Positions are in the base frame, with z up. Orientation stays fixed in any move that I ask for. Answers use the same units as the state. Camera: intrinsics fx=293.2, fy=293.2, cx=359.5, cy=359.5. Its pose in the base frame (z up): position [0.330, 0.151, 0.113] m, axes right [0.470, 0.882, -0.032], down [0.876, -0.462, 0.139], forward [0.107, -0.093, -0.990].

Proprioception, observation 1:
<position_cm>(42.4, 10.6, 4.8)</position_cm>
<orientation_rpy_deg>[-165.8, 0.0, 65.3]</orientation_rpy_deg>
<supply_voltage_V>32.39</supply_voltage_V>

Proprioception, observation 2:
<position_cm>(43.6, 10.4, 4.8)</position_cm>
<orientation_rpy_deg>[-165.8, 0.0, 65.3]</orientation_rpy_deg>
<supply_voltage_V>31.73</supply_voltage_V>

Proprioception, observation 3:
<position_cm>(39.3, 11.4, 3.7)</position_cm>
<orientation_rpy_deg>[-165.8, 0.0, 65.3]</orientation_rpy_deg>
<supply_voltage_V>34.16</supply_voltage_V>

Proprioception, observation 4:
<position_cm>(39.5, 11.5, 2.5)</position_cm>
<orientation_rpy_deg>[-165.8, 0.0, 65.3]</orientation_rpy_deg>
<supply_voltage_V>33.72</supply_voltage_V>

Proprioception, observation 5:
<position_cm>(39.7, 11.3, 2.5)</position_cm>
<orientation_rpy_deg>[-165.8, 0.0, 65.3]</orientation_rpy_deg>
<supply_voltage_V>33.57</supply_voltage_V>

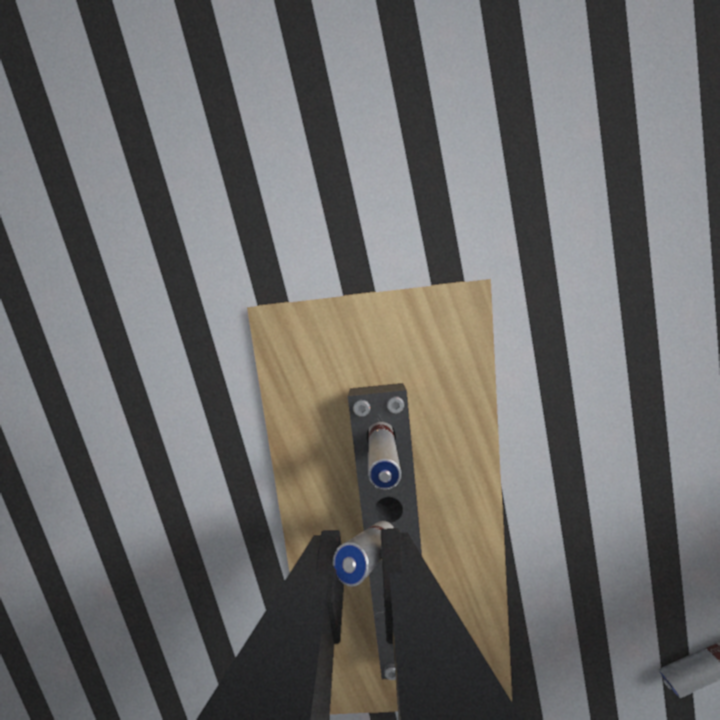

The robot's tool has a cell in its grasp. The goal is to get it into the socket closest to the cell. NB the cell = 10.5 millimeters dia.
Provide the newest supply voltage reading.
33.57 V
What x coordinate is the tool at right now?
39.7
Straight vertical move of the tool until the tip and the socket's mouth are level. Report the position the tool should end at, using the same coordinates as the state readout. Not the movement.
(39.7, 11.3, 1.6)
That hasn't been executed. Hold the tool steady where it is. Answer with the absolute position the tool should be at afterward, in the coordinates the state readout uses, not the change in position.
(39.7, 11.3, 2.5)
